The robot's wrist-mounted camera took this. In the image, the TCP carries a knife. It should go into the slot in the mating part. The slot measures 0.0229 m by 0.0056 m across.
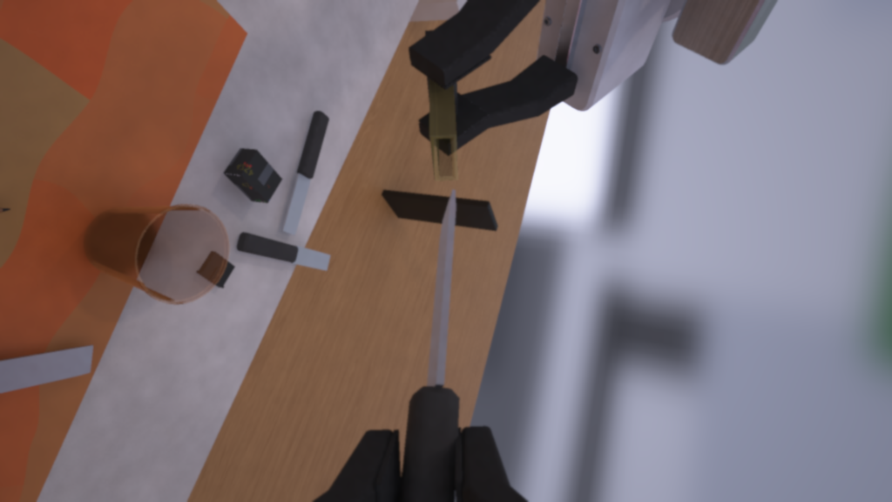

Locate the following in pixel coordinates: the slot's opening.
[444, 160]

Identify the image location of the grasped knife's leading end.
[448, 206]

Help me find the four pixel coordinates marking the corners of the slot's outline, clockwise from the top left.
[435, 140], [450, 139], [452, 177], [439, 178]

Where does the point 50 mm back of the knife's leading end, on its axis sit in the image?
[437, 347]

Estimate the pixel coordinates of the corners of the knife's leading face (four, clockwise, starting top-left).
[452, 189], [455, 189], [445, 221], [442, 221]

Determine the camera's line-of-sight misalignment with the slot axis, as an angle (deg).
49.7°

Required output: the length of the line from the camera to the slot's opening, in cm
17.8 cm

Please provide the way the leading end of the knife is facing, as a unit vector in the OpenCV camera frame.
[0.06, -0.85, 0.52]

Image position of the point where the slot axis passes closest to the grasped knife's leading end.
[446, 222]

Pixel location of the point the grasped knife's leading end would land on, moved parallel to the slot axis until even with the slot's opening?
[446, 142]

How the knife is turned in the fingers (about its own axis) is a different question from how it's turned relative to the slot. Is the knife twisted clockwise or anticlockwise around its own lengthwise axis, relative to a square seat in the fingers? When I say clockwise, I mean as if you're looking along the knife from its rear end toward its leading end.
clockwise

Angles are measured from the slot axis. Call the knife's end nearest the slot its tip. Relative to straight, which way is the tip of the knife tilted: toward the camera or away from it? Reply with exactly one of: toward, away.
away

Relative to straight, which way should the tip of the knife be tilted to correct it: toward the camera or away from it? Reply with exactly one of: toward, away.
toward

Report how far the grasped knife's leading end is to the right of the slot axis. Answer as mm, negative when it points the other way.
0.9

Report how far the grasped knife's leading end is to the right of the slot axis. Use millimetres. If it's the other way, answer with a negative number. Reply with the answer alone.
0.9

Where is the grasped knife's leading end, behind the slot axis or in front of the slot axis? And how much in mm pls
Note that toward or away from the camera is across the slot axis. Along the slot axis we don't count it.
in front, 10.2 mm

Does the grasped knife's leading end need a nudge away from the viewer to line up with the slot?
yes

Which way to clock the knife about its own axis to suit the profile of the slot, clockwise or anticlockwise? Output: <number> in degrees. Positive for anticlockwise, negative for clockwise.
12.7

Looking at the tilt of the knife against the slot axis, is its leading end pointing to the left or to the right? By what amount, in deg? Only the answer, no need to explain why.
right, 5.2°
